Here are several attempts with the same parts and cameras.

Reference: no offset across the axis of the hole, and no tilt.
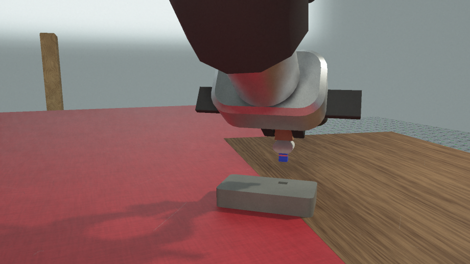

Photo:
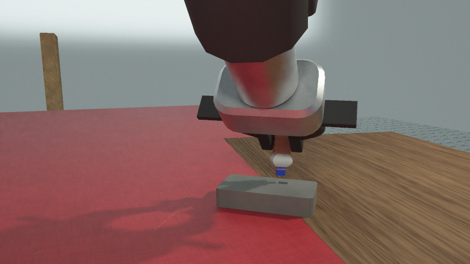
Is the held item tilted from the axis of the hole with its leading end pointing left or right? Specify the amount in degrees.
2° left
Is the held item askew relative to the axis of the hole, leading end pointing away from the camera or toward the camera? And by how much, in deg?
7° toward
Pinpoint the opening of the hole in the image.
(282, 182)
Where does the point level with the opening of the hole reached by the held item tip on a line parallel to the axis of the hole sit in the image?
(280, 182)

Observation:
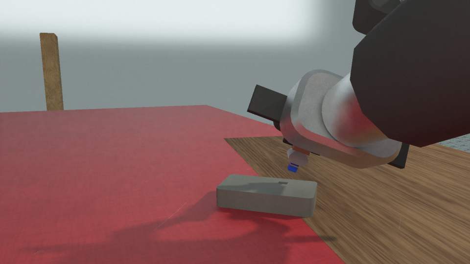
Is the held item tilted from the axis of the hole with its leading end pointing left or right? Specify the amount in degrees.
21° left
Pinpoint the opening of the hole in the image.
(282, 182)
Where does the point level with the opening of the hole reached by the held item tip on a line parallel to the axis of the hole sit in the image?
(291, 183)

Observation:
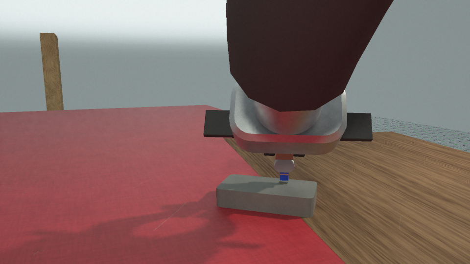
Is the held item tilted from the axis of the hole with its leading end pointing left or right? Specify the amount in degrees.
1° right
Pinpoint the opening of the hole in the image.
(282, 182)
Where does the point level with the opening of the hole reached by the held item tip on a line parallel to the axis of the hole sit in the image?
(283, 183)

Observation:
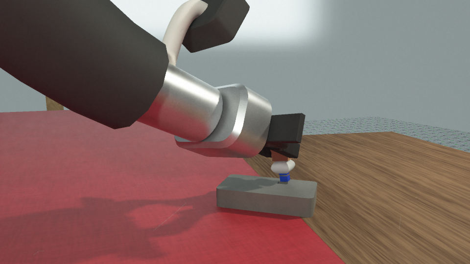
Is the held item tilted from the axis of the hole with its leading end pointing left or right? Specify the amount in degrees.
10° right
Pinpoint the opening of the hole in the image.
(282, 182)
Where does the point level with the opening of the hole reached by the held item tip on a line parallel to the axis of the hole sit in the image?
(285, 181)

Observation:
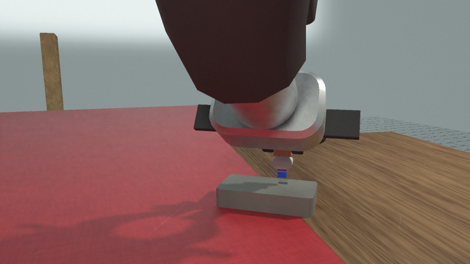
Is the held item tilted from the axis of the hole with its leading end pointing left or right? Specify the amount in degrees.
0°
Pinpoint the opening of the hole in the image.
(282, 182)
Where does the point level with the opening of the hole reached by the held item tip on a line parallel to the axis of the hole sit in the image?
(281, 184)
